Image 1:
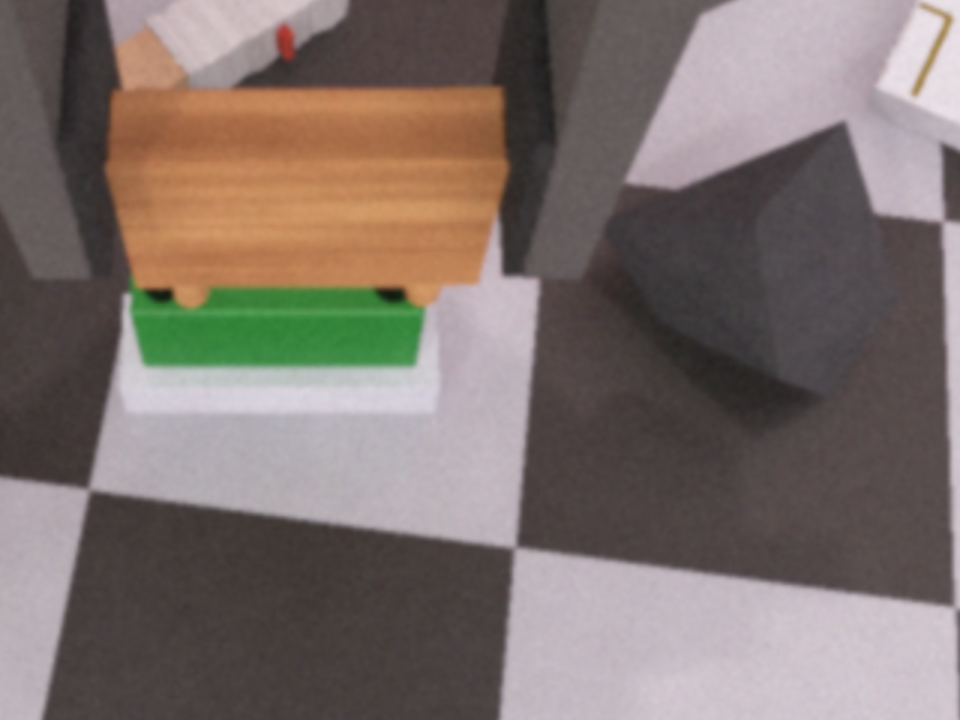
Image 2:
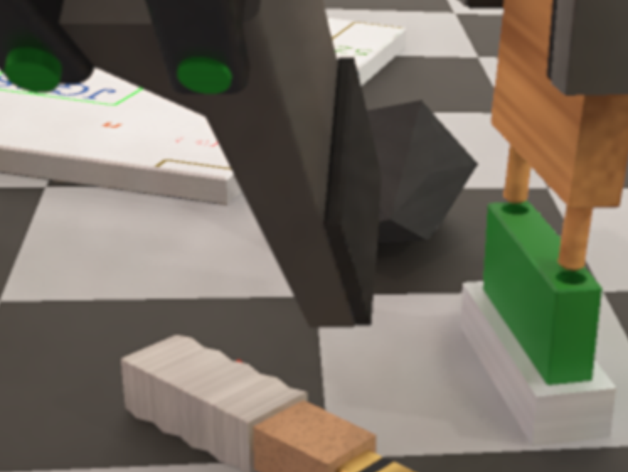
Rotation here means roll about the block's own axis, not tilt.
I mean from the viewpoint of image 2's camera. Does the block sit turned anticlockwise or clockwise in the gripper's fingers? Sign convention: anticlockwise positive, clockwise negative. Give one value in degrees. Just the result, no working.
0
